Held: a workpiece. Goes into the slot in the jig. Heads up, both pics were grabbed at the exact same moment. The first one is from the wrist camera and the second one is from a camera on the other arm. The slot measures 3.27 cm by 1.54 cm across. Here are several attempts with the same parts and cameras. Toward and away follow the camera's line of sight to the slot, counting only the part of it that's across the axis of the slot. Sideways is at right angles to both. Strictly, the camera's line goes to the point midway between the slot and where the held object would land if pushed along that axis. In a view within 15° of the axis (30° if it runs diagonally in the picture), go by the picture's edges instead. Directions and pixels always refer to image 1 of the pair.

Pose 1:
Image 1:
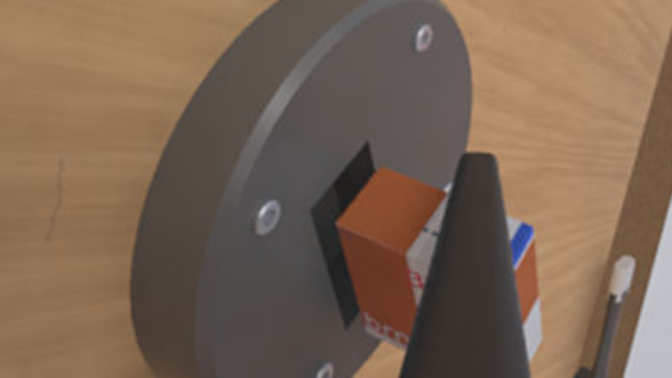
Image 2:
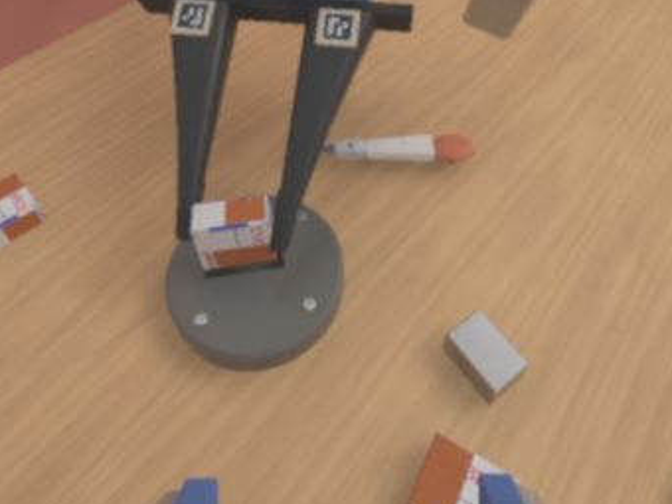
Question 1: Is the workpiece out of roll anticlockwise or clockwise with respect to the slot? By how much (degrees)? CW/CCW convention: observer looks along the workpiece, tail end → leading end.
0.0°
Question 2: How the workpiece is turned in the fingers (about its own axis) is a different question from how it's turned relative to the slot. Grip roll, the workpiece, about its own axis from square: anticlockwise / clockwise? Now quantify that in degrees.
16.2° anticlockwise
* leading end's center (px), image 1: [371, 250]
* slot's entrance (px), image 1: [356, 238]
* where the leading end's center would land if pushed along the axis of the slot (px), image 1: [356, 243]
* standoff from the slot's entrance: 3 mm

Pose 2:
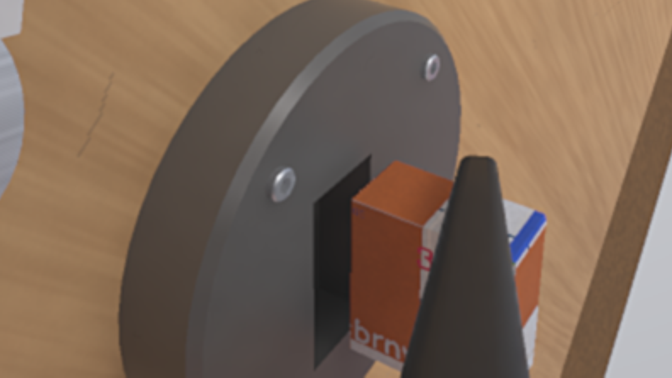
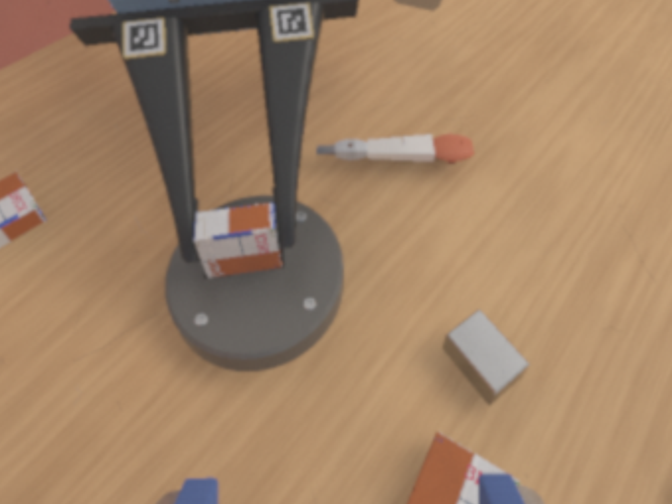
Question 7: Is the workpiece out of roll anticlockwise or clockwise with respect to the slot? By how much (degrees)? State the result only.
0.1° anticlockwise
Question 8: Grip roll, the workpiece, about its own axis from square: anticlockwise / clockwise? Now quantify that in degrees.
0.6° clockwise
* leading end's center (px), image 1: [370, 252]
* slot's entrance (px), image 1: [342, 261]
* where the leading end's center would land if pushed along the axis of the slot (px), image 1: [355, 246]
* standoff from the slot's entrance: 3 mm

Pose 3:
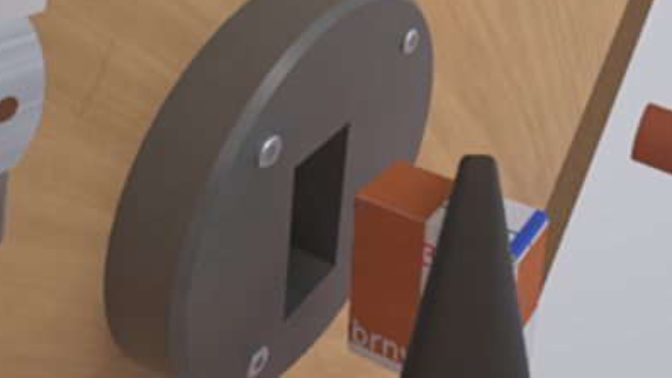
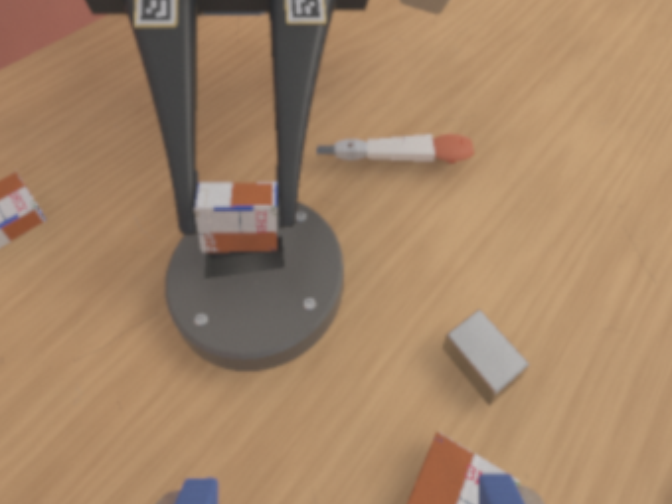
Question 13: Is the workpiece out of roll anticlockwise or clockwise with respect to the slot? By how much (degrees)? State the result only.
3.9° clockwise
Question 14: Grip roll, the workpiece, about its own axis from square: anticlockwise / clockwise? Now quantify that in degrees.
3.9° clockwise
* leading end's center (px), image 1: [370, 252]
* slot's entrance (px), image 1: [316, 221]
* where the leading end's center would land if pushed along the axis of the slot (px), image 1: [312, 225]
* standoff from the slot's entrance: 12 mm
